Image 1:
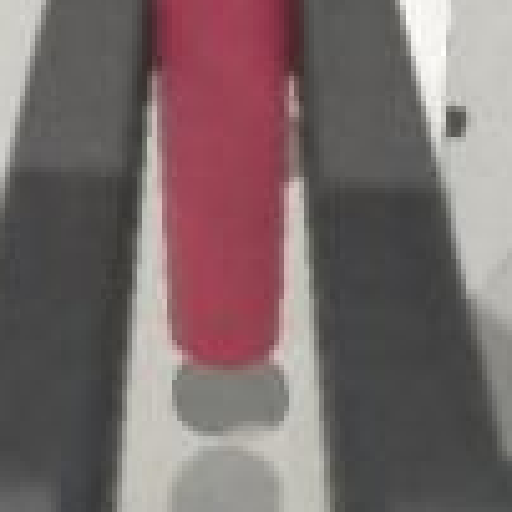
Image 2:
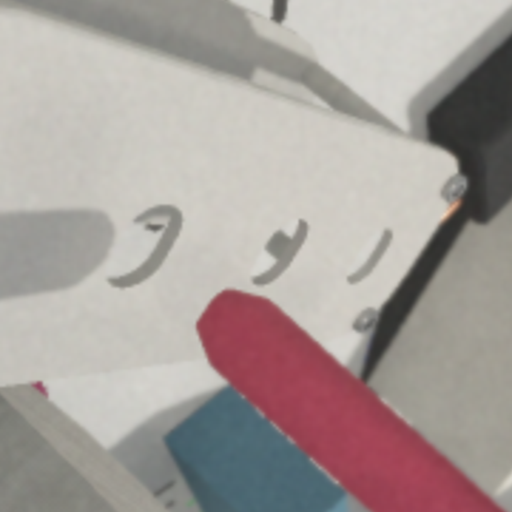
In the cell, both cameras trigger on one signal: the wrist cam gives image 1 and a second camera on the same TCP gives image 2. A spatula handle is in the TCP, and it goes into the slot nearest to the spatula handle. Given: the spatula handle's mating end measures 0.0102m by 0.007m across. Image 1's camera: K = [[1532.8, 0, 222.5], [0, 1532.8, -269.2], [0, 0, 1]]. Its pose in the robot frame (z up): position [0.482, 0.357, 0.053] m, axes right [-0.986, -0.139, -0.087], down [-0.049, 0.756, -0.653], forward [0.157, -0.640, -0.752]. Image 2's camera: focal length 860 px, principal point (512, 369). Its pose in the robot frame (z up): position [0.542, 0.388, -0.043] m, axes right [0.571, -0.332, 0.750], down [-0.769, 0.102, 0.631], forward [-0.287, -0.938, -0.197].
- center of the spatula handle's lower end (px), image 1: (224, 346)
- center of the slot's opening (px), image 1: (230, 392)
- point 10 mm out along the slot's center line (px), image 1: (221, 356)
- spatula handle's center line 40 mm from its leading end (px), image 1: (223, 94)
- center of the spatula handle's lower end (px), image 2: (214, 309)
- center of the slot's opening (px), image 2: (145, 247)
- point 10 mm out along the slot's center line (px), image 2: (205, 302)
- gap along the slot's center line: 10.9 mm
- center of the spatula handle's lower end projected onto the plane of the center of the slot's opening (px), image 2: (148, 249)
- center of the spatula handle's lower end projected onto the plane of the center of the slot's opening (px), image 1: (234, 386)

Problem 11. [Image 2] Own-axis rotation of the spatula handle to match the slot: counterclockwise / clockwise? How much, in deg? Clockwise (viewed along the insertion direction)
clockwise, 3.3°

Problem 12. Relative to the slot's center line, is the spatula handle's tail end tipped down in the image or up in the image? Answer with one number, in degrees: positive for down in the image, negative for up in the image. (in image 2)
0.0

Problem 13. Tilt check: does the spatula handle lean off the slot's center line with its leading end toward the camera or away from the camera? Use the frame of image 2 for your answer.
toward

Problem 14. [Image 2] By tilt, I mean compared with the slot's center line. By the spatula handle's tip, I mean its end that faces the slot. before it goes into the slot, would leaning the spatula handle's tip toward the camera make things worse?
yes

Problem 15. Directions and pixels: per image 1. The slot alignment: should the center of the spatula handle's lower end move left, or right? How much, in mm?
left, 0.5 mm

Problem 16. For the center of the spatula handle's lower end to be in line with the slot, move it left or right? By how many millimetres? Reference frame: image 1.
left, 0.5 mm
